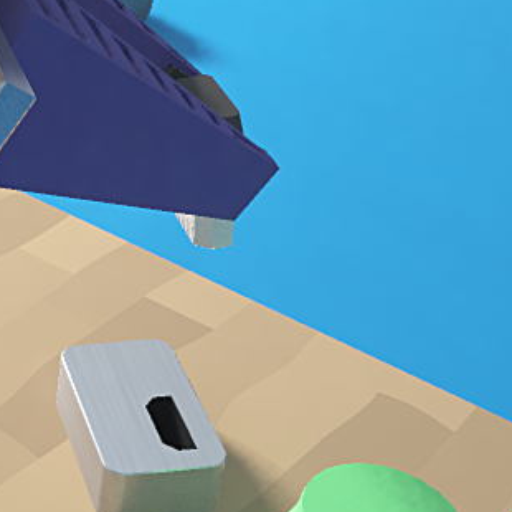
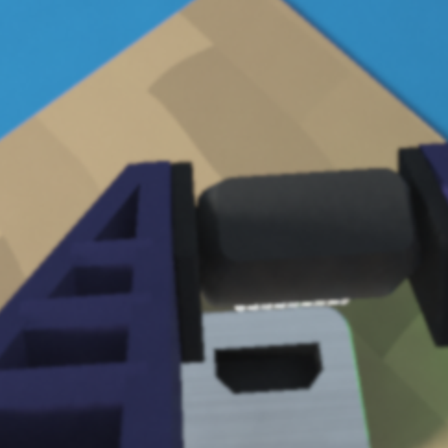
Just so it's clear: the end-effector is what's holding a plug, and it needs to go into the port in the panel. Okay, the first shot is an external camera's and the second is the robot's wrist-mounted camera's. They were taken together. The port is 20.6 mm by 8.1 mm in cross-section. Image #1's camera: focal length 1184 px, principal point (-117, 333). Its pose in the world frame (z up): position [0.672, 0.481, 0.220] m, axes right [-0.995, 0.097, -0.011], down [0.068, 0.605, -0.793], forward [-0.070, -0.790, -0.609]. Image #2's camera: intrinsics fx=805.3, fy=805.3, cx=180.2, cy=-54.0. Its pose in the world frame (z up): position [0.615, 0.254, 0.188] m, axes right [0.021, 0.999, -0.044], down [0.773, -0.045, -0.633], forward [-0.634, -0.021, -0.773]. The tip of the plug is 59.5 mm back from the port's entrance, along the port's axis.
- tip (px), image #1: (199, 224)
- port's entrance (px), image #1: (168, 422)
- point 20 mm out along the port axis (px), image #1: (179, 361)
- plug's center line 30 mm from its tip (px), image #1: (205, 104)
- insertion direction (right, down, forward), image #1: [0.01, 0.79, 0.61]
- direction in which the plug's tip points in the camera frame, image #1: [0.12, 0.78, 0.62]
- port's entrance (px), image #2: (268, 368)
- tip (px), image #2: (288, 276)
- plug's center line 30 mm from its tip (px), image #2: (311, 217)
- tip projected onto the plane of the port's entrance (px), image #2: (269, 375)
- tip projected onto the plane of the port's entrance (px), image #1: (164, 423)

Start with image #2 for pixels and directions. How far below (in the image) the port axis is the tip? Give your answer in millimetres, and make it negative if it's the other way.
1

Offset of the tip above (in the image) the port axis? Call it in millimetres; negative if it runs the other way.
-1

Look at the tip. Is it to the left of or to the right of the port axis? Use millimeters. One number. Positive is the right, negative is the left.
0

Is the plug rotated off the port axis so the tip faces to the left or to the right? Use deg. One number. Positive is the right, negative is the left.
-0.6

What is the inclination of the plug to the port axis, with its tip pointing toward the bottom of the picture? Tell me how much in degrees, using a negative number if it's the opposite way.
-6.5

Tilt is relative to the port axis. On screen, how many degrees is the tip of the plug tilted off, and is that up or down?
6.5°, up

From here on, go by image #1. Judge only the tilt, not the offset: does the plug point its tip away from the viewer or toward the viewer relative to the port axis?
away

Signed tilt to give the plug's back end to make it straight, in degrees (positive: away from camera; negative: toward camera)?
+2.9°
